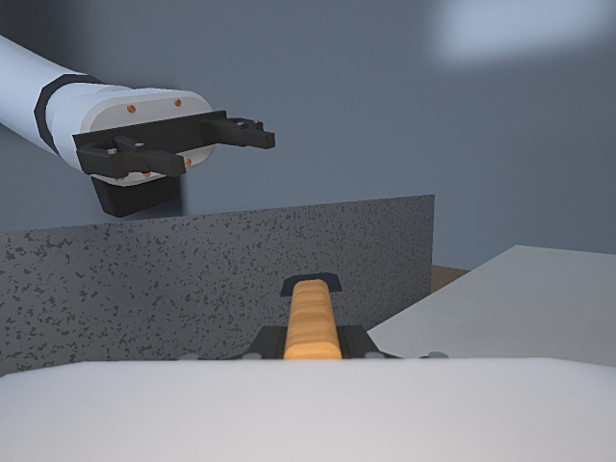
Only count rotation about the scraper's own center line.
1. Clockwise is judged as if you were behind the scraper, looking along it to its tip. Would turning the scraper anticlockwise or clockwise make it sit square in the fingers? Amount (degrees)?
Clockwise, 5 degrees
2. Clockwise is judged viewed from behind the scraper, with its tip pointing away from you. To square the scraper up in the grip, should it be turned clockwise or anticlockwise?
Clockwise
